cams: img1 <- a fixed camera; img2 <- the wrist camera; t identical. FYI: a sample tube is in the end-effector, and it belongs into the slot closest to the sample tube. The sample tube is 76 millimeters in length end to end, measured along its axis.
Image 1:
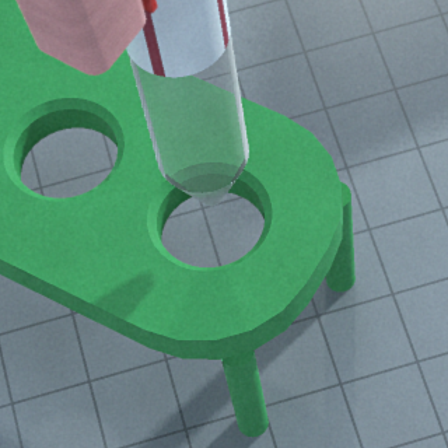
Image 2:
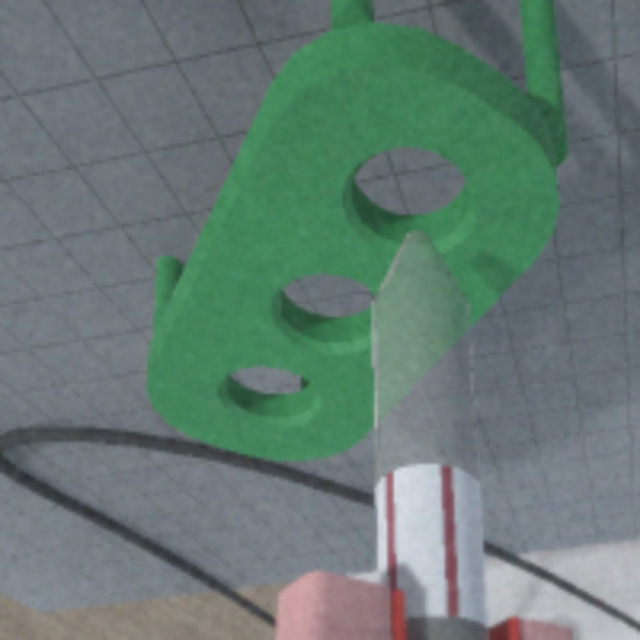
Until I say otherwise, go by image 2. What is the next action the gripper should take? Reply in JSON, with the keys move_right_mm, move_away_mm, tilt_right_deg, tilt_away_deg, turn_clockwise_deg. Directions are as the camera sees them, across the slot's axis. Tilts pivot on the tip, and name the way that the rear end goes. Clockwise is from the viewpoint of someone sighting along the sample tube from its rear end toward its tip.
{"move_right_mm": -0.7, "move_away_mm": 1.1, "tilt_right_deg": 0, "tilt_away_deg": 0, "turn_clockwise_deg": 0}
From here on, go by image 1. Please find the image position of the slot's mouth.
[209, 215]
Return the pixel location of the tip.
[211, 196]
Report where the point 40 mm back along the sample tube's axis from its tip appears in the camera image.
[174, 19]
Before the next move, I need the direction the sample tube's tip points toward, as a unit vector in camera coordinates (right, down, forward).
[0.06, 0.42, 0.90]
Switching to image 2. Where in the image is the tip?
[417, 239]
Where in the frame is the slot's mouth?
[411, 206]
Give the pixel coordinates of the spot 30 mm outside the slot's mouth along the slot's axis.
[418, 399]
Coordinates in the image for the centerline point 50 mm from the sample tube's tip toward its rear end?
[432, 587]
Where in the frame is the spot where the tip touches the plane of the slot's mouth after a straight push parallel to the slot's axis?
[416, 200]
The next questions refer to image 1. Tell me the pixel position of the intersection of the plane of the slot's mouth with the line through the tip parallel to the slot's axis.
[216, 219]
